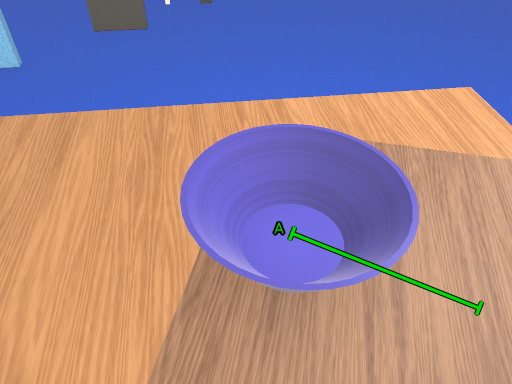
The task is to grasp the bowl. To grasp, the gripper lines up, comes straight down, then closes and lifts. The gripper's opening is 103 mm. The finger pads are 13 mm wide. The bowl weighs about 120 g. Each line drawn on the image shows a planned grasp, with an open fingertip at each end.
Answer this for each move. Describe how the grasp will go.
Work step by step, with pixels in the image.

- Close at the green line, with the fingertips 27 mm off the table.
Open fingertips: (292, 233) and (479, 308)
Way in: clear.
The fingers overlap it by 21 mm from their tips.
Width at the pads: 20 mm
Once gripped, the pads press on it about 25° from head-on.
Weight: about 120 g
Center of mass: (294, 222), 58 mm horizontally from the middle of where it's gripped
That's more twist than the pads can resist.
Answer: It swings in the fingers, since they grip too far from its center of mass.
